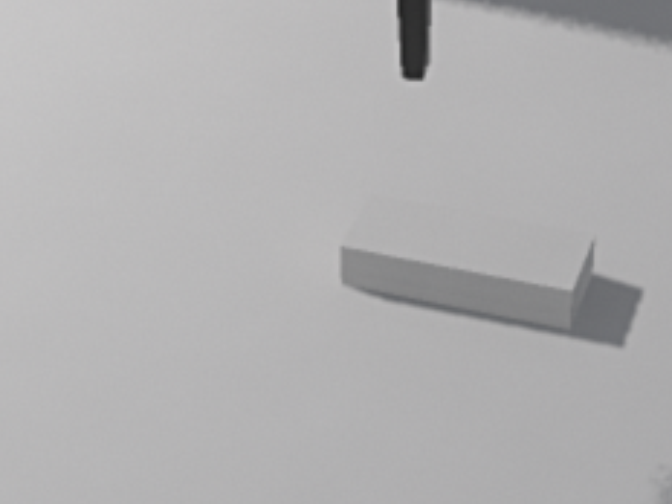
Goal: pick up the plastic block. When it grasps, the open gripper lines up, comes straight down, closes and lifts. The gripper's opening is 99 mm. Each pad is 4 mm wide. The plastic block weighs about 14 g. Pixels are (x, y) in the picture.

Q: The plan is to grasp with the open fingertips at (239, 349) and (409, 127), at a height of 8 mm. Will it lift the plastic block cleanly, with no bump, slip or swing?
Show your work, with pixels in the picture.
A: Way in: clear.
Between the pads: nothing. They close 3 mm to the side of it.
Answer: No.
